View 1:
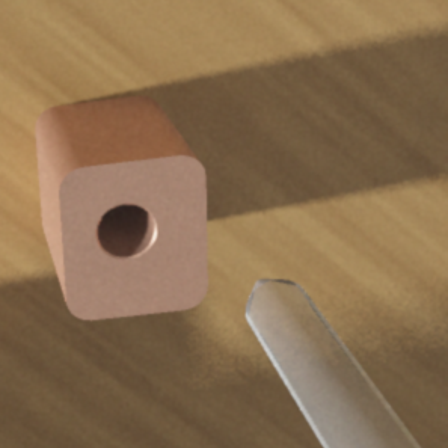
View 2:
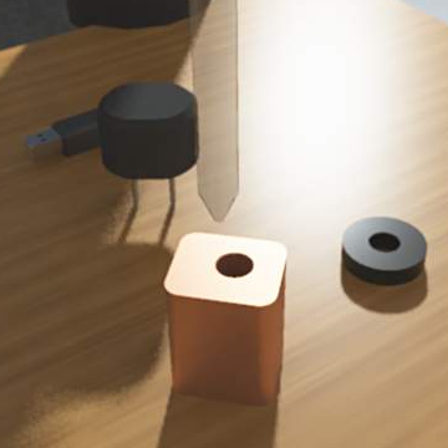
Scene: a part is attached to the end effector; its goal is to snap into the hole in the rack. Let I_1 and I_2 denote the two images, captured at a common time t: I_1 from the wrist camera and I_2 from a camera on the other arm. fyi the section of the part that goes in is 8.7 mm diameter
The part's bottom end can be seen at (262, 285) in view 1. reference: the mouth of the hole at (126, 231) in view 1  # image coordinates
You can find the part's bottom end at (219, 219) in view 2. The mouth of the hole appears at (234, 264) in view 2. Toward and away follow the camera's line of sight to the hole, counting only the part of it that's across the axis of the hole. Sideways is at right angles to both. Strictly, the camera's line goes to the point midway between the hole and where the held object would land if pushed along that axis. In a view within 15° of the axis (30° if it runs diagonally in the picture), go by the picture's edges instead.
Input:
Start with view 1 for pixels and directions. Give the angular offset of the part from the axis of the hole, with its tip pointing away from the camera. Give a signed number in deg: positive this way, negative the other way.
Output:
0
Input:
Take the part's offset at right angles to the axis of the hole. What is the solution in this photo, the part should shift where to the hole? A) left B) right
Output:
A
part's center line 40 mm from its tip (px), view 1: (353, 422)
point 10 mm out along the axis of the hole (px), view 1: (137, 254)
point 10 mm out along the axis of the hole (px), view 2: (234, 233)
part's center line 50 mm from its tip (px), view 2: (213, 4)
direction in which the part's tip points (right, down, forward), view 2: [0.02, 0.82, 0.57]
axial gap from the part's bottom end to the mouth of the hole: 26 mm
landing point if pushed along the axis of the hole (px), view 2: (221, 306)
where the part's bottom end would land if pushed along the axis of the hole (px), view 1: (219, 221)
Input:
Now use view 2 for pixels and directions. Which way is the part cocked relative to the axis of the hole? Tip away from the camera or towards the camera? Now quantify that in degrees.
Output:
0 deg
